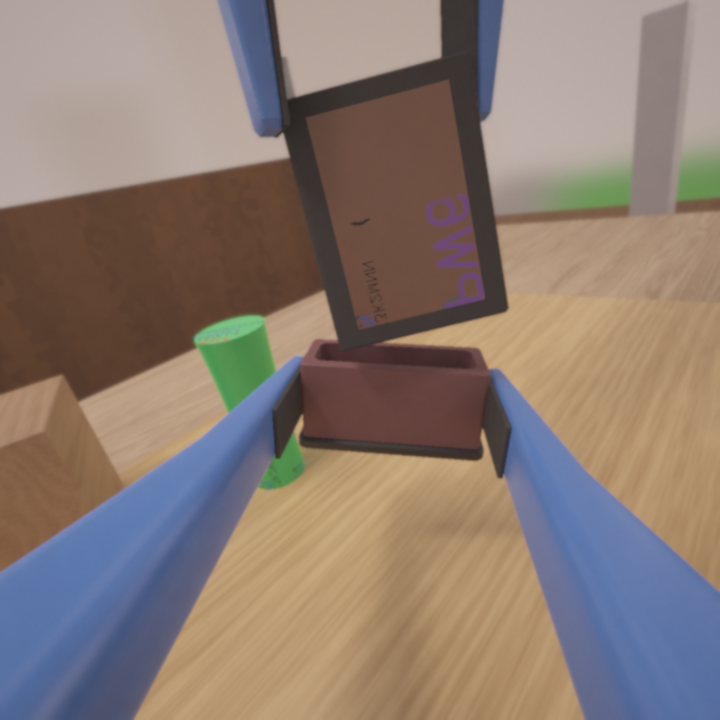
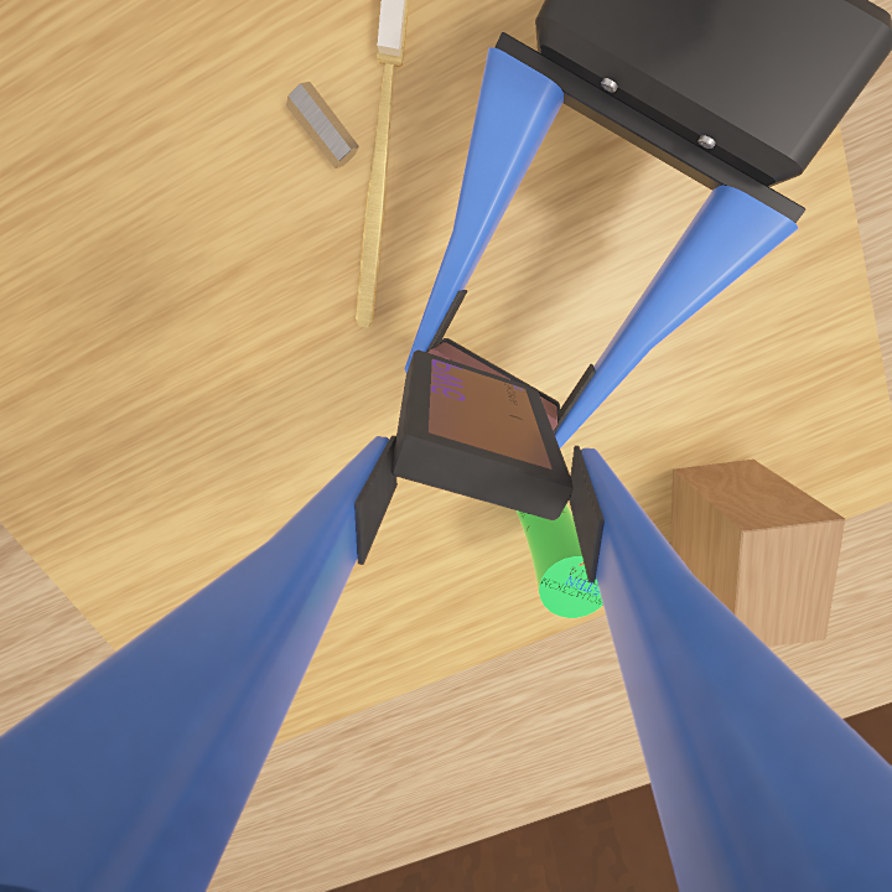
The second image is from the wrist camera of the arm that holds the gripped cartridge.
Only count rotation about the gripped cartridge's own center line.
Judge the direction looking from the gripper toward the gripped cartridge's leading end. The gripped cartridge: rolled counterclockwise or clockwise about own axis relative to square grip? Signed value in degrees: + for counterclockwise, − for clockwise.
-19
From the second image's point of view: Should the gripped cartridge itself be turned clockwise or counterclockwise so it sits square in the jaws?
counterclockwise
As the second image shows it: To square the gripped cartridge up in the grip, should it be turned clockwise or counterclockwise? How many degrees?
counterclockwise, 19°
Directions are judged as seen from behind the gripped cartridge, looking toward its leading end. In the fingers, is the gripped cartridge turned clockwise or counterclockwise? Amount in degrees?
clockwise, 19°
